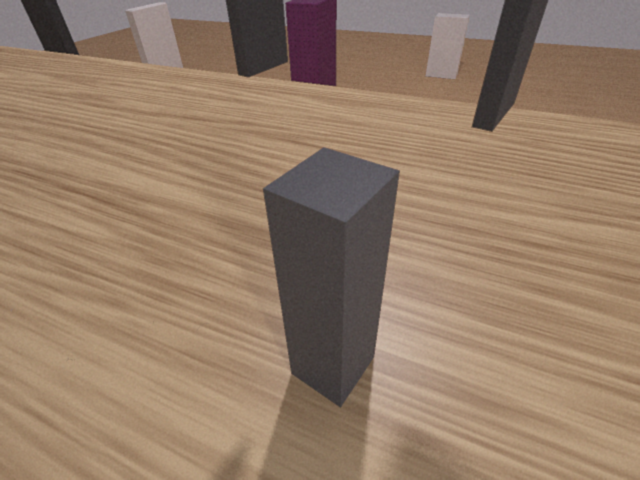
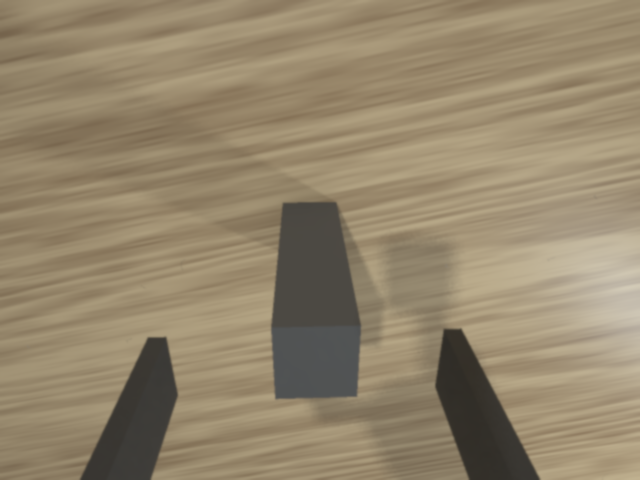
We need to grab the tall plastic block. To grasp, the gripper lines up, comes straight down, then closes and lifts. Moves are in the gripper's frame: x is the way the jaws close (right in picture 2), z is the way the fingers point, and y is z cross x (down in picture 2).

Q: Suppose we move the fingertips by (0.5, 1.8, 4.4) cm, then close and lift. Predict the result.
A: It's held firmly, and lifts cleanly.
